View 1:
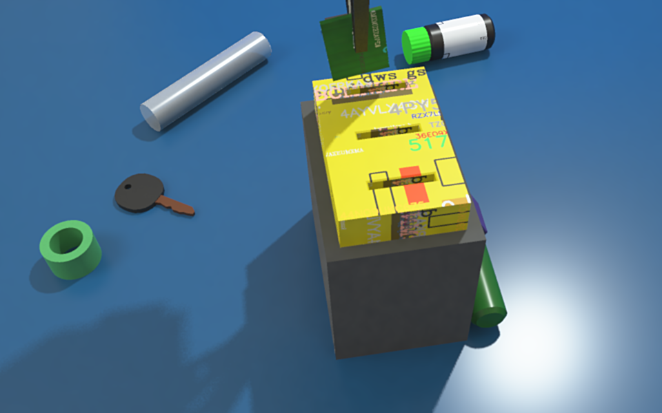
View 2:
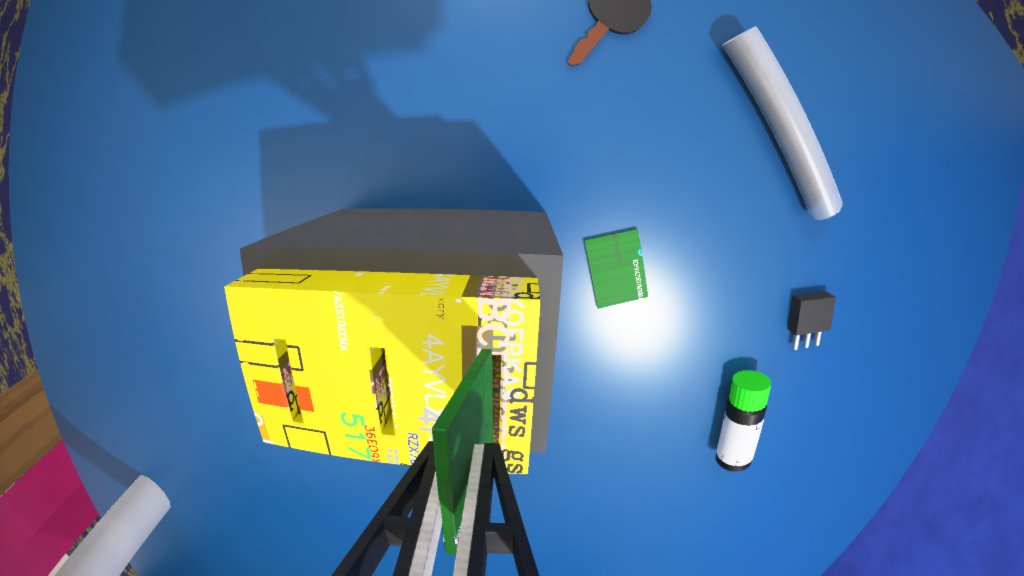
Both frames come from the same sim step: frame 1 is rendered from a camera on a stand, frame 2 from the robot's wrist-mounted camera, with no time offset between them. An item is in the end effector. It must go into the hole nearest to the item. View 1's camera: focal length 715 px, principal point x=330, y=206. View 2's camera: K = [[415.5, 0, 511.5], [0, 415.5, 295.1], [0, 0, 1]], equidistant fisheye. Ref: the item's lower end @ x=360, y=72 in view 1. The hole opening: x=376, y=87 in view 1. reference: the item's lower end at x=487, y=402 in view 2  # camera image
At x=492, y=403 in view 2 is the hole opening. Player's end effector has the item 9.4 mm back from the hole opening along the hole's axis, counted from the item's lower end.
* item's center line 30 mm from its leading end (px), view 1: x=351, y=18
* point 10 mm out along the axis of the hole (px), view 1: x=376, y=69
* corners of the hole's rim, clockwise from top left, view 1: x=346, y=88, x=405, y=81, x=407, y=86, x=347, y=94
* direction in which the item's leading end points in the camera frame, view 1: [0.15, 0.52, 0.84]
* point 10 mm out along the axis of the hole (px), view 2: x=488, y=429
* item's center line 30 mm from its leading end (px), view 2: x=449, y=492
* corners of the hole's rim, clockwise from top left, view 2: x=484, y=355, x=501, y=356, x=498, y=445, x=483, y=444
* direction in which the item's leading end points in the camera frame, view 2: [0.14, -0.21, 0.97]
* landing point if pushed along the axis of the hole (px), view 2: x=491, y=379
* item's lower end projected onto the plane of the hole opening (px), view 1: x=361, y=90
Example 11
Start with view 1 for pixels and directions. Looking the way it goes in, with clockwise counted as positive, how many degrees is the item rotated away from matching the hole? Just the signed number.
-2.4
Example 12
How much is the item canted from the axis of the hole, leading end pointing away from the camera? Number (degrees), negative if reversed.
7.9
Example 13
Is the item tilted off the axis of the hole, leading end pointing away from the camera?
yes
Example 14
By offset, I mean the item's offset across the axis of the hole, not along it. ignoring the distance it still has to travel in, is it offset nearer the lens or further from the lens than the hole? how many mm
nearer the lens, 1.4 mm
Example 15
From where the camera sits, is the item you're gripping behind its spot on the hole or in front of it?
In front
